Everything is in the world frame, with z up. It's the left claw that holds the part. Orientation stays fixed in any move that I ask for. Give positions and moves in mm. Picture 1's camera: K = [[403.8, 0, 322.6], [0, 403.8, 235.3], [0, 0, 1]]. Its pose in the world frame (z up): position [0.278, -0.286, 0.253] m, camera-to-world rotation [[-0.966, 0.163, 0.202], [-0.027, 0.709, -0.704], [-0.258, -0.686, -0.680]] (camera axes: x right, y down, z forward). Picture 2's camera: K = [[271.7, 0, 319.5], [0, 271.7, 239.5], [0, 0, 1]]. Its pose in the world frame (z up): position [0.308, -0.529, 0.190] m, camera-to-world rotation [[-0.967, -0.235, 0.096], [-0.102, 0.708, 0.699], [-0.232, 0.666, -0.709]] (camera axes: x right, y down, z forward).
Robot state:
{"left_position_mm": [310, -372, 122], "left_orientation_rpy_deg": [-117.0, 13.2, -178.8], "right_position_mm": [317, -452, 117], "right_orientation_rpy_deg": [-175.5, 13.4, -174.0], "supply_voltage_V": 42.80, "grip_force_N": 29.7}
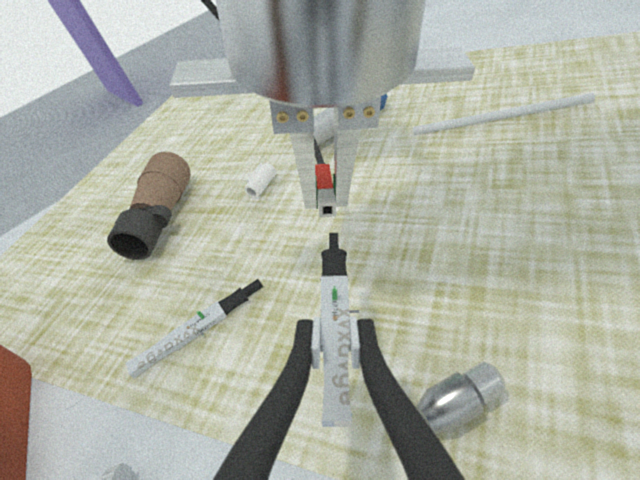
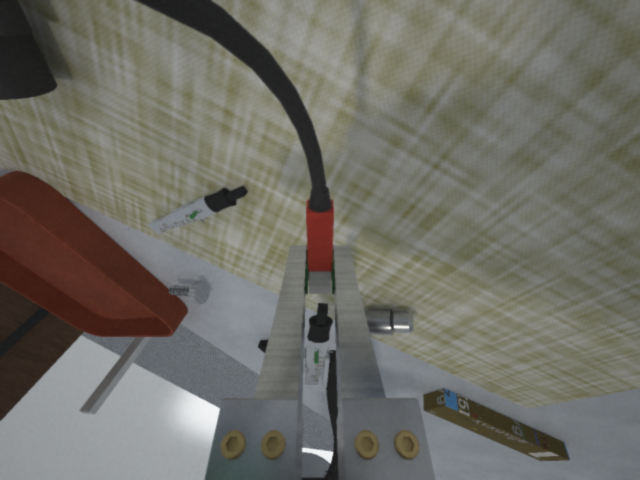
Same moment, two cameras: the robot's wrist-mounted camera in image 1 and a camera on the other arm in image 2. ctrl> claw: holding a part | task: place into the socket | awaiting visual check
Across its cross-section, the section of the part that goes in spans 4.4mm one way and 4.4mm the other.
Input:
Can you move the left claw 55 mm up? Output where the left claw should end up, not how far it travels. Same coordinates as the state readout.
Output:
[310, -372, 177]
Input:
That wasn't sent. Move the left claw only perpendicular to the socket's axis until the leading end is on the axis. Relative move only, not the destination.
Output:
[1, 0, 3]
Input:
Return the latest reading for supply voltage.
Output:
42.80 V
